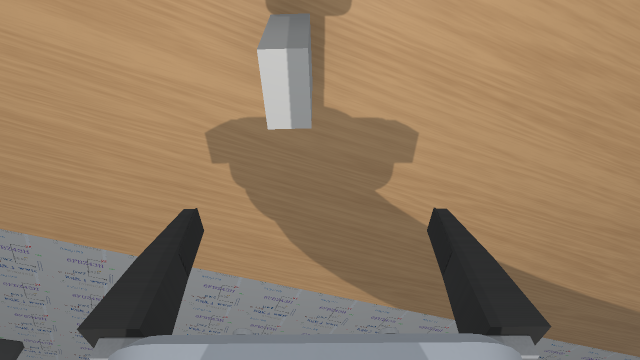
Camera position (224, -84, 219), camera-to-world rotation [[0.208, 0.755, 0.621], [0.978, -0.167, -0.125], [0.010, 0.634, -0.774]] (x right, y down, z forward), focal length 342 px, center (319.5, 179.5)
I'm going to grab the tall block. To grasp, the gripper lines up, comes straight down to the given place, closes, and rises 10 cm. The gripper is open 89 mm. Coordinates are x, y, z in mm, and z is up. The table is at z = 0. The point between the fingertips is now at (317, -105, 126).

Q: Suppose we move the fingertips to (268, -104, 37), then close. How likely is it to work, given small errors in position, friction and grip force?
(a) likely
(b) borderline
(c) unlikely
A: b
